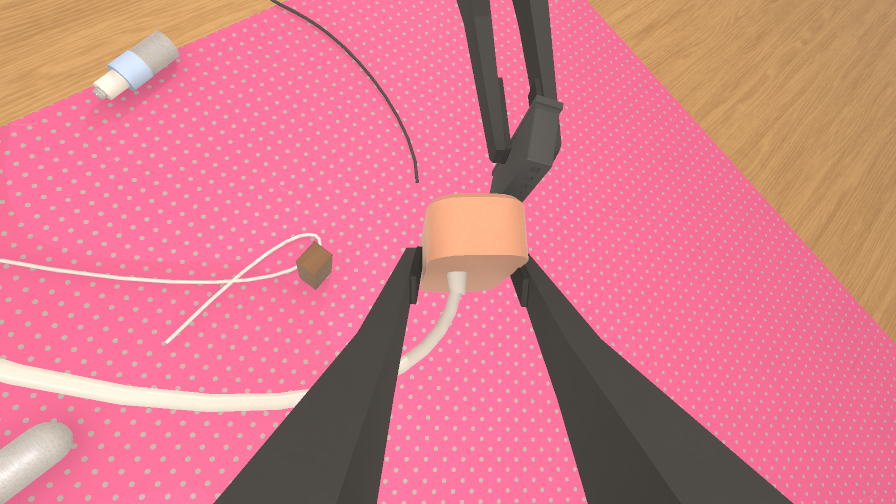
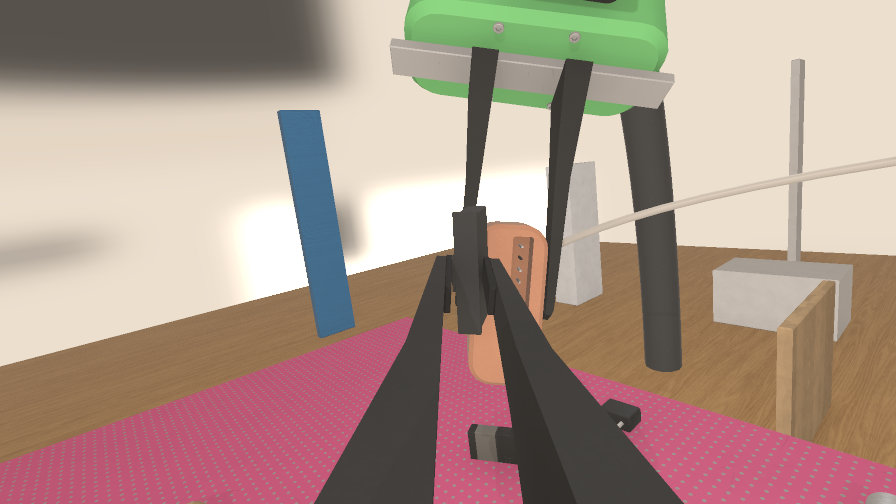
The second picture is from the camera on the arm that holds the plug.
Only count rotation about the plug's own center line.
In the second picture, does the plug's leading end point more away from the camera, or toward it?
away

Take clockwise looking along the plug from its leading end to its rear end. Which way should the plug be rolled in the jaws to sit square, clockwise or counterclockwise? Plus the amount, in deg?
counterclockwise, 6°
